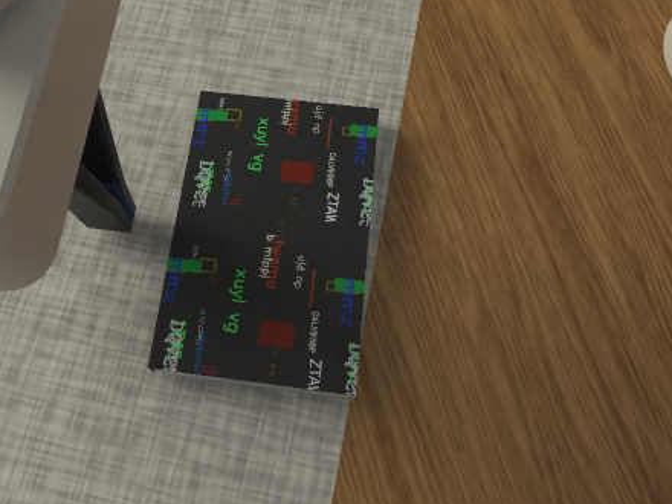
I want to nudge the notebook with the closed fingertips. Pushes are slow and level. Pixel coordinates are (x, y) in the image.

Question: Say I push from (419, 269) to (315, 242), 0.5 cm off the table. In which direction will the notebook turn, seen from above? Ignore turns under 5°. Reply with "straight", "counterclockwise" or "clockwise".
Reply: straight
